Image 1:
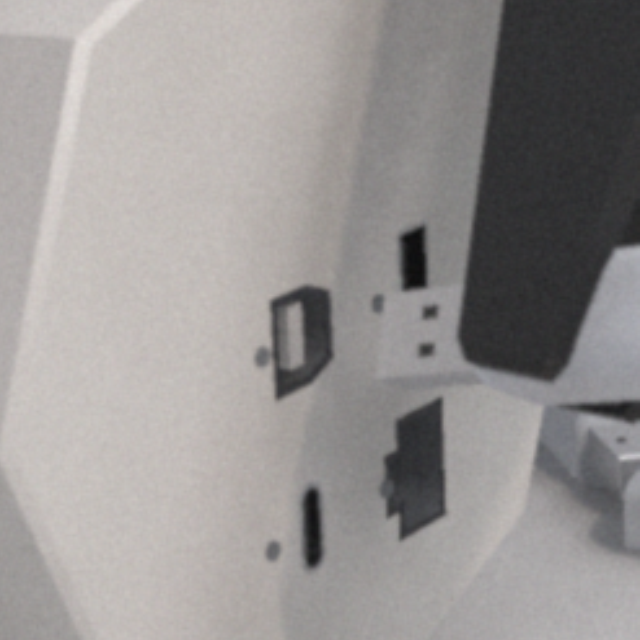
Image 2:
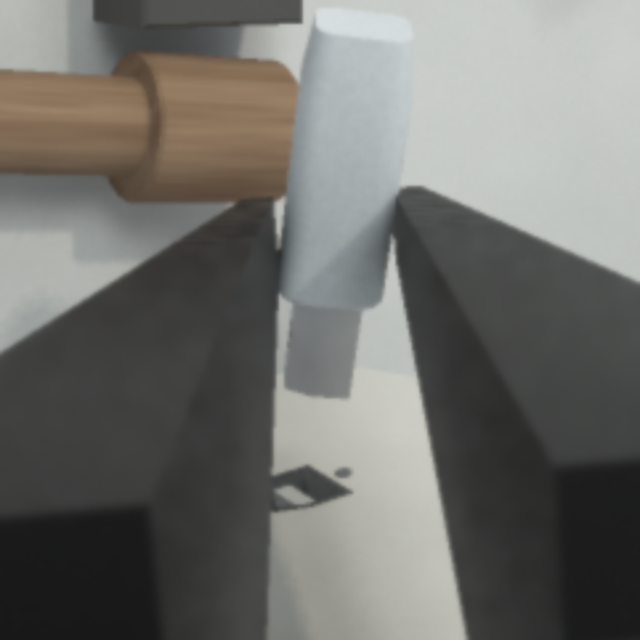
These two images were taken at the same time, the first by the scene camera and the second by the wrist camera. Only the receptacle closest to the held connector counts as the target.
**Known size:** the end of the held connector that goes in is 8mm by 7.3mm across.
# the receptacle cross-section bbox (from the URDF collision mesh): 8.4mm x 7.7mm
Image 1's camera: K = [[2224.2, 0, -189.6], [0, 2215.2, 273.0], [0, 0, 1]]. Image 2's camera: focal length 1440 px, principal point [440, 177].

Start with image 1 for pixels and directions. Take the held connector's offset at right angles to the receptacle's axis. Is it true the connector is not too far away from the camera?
Yes
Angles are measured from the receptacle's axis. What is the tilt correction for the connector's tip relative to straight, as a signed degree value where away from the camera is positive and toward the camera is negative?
-9°
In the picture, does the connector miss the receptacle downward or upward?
It misses upward in the picture.
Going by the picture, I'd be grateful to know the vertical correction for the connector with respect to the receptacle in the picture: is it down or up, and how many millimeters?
Down, 0.9 mm
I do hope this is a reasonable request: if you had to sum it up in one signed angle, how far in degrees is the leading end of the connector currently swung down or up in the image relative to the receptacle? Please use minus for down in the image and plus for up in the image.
-12°
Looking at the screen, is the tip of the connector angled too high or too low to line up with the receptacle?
Too low
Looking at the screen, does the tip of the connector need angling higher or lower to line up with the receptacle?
Higher
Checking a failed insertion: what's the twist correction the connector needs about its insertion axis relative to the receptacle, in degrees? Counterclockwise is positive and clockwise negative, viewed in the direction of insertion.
31°
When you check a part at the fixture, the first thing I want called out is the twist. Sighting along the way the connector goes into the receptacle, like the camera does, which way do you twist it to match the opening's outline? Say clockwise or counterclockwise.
counterclockwise
